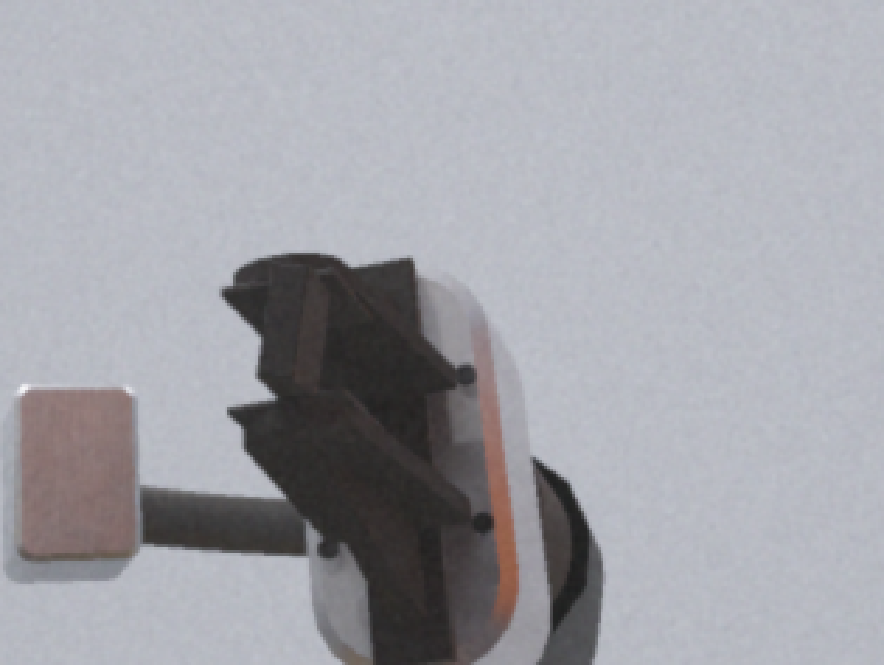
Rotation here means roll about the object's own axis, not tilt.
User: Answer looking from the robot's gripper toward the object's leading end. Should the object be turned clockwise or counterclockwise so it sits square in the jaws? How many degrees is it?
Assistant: 13 degrees clockwise

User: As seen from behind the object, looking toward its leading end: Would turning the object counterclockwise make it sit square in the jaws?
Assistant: No
